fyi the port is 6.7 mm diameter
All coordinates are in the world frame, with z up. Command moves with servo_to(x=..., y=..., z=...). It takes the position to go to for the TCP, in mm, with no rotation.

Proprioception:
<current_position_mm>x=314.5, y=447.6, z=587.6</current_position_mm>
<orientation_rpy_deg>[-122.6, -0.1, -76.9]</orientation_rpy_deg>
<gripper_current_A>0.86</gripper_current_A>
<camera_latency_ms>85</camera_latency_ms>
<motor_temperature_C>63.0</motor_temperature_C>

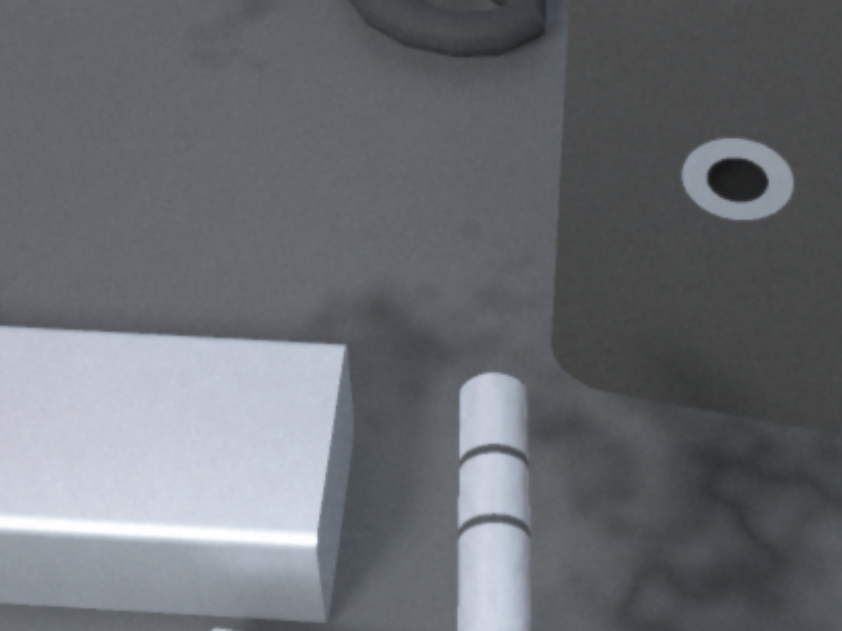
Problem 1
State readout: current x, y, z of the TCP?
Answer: x=314.5, y=447.6, z=587.6
